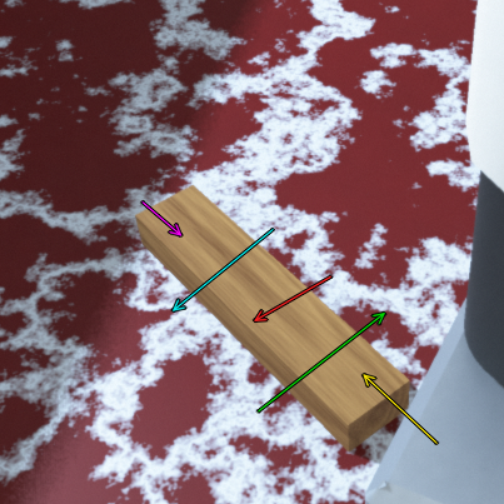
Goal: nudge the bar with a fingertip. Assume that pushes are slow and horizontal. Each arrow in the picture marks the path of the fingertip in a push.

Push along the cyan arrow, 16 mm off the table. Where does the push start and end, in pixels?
From [272, 229] to [173, 310]

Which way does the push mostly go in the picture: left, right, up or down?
left

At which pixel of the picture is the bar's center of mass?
[264, 306]

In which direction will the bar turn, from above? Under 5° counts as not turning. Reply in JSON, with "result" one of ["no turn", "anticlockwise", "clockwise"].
{"result": "anticlockwise"}
